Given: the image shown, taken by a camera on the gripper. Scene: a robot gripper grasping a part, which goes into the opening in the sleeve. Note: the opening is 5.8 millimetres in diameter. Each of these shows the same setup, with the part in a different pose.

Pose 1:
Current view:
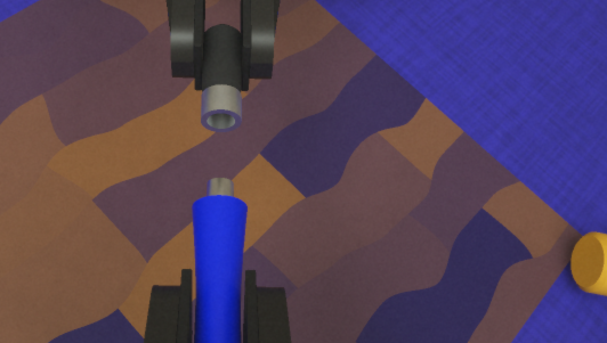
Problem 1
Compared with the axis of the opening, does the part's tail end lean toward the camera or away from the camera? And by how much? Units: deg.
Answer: 0°
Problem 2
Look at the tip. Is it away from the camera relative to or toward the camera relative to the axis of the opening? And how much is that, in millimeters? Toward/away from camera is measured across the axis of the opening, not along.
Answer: 0 mm
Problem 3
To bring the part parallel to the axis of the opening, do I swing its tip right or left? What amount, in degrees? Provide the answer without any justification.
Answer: 0°
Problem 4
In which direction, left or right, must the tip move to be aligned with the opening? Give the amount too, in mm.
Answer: 0 mm
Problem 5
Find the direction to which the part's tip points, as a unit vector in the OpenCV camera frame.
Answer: [0.01, -0.82, 0.57]

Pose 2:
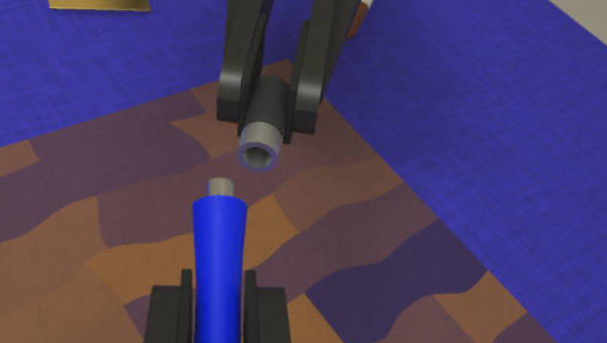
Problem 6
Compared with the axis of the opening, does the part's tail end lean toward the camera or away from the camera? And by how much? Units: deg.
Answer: away, 14°
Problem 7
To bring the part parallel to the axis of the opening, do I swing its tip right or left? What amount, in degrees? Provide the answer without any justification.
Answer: right, 12°
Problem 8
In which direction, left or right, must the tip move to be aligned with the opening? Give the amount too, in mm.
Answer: right, 6 mm
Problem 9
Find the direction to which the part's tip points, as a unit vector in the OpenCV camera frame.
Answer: [0.01, -0.82, 0.57]

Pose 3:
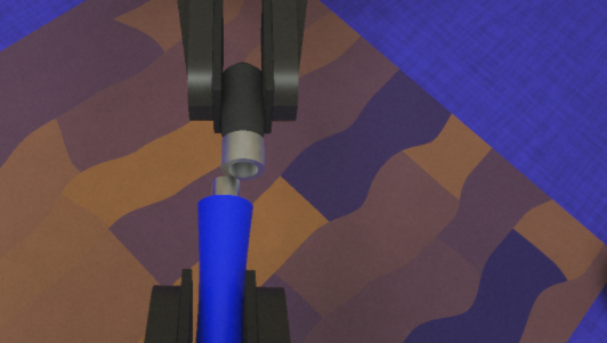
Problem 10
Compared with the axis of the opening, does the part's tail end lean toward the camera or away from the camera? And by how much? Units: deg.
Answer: away, 2°
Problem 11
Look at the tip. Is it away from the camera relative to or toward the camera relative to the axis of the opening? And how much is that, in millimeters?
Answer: away, 3 mm
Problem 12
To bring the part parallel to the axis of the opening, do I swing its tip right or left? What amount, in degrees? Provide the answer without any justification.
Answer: left, 2°
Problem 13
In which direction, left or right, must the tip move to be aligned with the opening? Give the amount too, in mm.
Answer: right, 3 mm
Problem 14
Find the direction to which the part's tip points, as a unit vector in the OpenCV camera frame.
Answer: [0.04, -0.85, 0.53]

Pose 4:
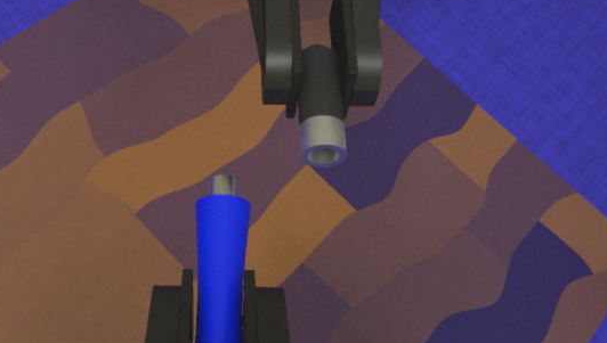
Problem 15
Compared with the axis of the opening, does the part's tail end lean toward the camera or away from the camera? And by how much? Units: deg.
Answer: away, 3°
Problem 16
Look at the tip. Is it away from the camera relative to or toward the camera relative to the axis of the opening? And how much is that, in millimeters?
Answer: away, 7 mm
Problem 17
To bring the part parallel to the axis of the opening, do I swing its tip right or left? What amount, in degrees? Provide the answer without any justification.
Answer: left, 1°
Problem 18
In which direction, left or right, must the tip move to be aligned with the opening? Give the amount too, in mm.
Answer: right, 19 mm
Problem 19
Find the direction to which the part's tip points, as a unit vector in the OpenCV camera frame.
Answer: [0.03, -0.86, 0.51]

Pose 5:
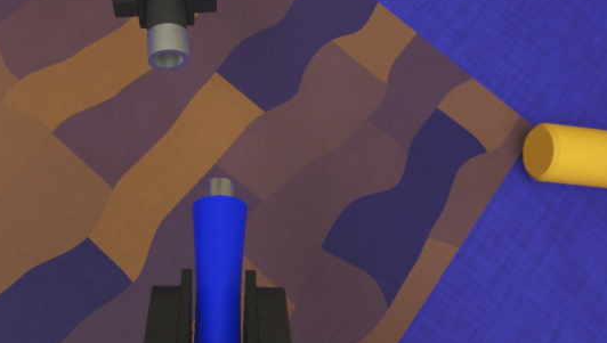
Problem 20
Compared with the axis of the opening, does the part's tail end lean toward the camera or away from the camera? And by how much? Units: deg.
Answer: toward, 7°
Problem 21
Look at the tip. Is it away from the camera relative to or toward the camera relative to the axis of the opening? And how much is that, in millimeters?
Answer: away, 5 mm
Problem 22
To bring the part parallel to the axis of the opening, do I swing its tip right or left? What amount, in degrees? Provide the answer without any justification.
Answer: left, 5°
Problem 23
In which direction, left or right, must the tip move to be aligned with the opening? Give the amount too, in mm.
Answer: left, 9 mm
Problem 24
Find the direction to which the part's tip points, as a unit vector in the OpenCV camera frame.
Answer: [0.01, -0.82, 0.57]

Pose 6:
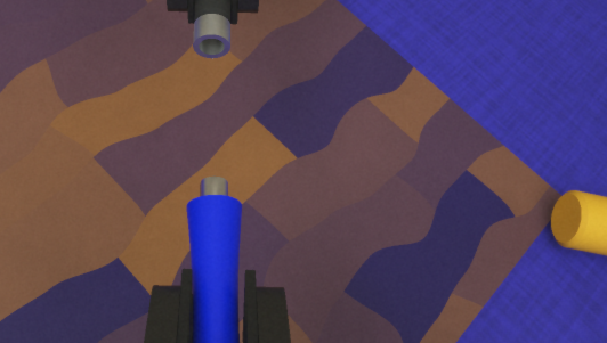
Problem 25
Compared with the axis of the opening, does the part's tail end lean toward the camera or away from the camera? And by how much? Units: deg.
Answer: away, 2°
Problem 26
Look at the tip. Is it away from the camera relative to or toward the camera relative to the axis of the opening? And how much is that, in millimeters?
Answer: toward, 4 mm
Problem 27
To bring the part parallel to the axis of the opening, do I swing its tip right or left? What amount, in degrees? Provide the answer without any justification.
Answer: right, 2°
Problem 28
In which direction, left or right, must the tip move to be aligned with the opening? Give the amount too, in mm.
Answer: left, 1 mm
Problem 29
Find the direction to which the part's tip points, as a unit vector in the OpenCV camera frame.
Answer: [-0.02, -0.84, 0.54]

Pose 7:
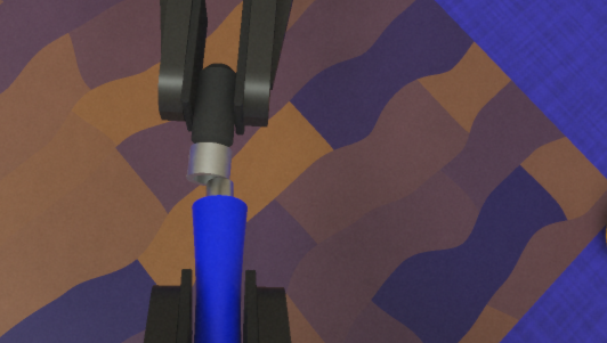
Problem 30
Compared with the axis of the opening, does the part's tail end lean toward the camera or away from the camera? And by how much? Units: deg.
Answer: toward, 12°
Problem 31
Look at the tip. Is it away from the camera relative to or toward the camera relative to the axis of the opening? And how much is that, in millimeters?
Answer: 0 mm
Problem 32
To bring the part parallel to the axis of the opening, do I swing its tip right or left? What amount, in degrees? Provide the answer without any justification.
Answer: right, 4°
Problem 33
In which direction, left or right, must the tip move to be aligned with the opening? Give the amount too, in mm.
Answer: left, 2 mm
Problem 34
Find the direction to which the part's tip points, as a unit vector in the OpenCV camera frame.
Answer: [0.01, -0.82, 0.57]

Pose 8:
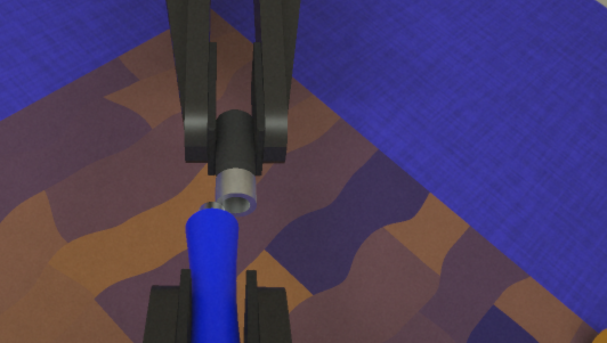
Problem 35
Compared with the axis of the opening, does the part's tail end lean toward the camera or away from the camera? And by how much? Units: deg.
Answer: toward, 15°
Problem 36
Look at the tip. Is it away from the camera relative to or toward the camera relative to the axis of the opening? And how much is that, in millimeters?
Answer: away, 1 mm
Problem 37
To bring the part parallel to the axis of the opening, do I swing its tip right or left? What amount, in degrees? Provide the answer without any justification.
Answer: right, 2°
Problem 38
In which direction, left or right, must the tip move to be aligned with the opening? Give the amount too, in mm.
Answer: right, 5 mm
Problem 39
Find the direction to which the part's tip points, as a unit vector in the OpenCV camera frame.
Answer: [-0.03, -0.54, 0.84]
